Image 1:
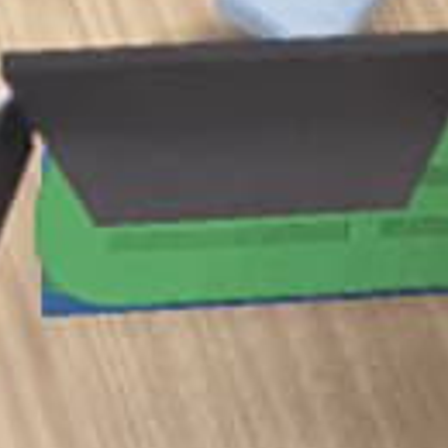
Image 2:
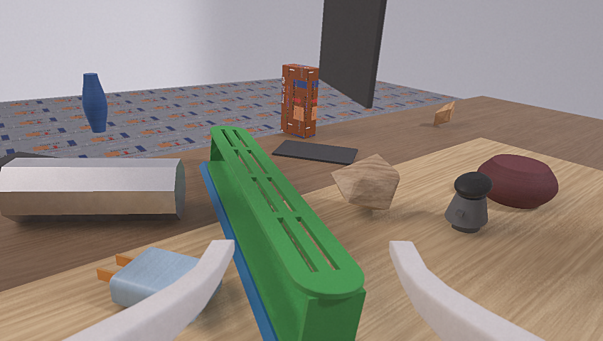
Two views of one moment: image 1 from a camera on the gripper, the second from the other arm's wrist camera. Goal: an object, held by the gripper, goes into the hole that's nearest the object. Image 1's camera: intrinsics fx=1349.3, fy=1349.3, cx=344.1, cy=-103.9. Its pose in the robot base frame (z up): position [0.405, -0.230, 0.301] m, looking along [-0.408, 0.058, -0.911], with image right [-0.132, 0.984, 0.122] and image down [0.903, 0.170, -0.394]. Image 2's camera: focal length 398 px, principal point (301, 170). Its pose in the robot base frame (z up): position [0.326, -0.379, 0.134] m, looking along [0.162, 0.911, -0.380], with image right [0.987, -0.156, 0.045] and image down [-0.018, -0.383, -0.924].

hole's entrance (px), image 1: (229, 237)
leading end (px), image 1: (252, 211)
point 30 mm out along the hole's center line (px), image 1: (237, 227)
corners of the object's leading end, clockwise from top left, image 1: (95, 212), (404, 194), (406, 210), (95, 228)
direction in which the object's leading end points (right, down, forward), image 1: [-0.05, 0.40, 0.91]
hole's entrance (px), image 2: (315, 240)
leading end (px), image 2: (342, 91)
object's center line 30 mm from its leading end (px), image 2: (350, 11)
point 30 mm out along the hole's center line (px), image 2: (326, 180)
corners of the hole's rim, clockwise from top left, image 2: (294, 216), (301, 216), (340, 269), (332, 270)
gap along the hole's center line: 68.5 mm
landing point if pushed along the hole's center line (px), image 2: (315, 240)
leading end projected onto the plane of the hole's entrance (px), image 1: (229, 236)

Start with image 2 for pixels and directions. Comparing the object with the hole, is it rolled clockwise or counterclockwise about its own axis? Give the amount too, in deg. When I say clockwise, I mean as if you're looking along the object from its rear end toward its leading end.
0.0°

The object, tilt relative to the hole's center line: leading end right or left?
right

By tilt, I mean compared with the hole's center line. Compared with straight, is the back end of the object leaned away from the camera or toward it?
Toward the camera

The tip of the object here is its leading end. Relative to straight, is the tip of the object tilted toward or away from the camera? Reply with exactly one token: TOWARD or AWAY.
AWAY

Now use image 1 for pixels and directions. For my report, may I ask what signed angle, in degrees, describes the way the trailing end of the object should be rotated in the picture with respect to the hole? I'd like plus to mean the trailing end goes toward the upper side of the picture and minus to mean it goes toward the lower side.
-6.7°

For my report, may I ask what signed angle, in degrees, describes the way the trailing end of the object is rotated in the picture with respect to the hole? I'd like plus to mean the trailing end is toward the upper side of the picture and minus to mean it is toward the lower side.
+6.7°
